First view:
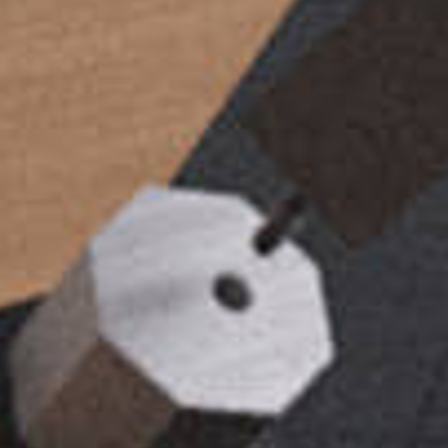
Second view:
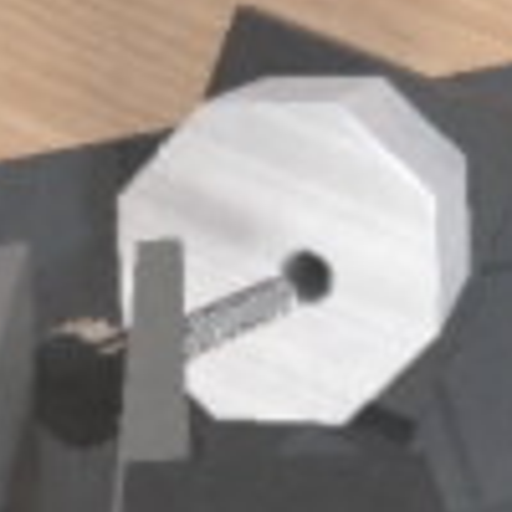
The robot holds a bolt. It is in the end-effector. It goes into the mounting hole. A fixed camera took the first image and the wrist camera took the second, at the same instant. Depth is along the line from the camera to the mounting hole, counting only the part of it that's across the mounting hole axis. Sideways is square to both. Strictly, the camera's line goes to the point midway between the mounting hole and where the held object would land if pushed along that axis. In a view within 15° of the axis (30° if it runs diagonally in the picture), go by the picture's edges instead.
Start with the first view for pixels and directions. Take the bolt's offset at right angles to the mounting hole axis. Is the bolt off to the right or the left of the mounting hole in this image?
The left

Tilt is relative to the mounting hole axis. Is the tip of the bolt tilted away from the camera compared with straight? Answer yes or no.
yes

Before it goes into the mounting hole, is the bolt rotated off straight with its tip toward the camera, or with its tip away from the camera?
It's rotated with its tip away from the camera.
